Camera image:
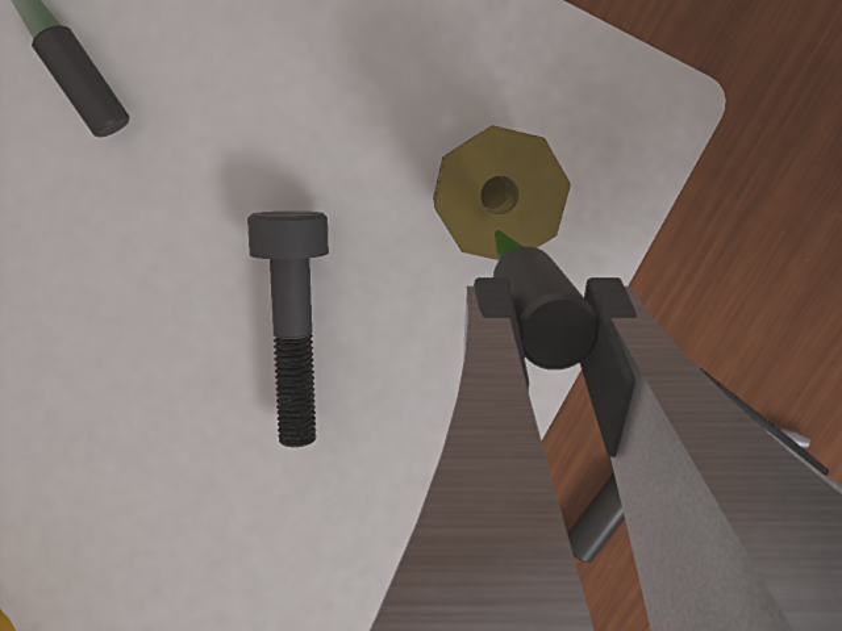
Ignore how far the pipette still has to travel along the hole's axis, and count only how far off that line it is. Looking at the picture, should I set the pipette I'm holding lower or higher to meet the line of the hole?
higher
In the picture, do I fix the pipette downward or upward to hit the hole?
Fix it upward in the picture.
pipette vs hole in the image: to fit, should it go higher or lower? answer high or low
high
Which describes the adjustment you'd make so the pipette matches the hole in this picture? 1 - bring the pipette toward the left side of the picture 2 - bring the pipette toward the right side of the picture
2
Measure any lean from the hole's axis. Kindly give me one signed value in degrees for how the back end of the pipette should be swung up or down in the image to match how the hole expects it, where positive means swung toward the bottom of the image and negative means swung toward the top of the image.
-5.8°
